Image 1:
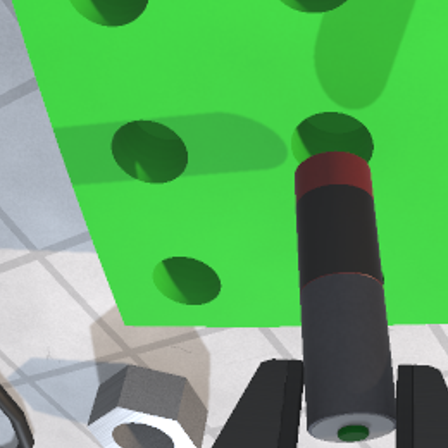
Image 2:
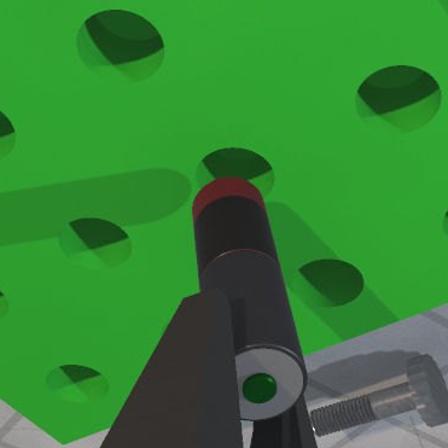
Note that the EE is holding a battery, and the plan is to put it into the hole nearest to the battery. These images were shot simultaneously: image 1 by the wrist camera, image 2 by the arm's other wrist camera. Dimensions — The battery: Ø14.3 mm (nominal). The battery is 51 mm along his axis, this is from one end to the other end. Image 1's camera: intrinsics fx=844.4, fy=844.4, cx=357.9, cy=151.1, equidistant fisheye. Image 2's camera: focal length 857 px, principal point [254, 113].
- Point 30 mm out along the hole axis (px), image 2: [225, 290]
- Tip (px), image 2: [228, 207]
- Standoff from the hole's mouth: 9.2 mm
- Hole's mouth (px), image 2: [235, 178]
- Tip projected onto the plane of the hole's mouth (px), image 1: [335, 143]
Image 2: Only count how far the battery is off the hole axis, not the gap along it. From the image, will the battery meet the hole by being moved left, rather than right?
No
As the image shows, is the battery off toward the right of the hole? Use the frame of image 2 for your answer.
No
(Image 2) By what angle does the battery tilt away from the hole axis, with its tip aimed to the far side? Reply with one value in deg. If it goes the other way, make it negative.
14
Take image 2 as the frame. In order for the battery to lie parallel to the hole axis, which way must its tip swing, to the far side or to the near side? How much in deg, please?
Near side, 14°
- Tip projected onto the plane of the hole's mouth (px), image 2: [231, 176]
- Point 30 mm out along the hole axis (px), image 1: [320, 253]
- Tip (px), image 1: [332, 173]
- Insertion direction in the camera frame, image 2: [0.04, -0.61, 0.79]
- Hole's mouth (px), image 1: [332, 146]
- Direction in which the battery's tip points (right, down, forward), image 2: [-0.12, -0.41, 0.90]
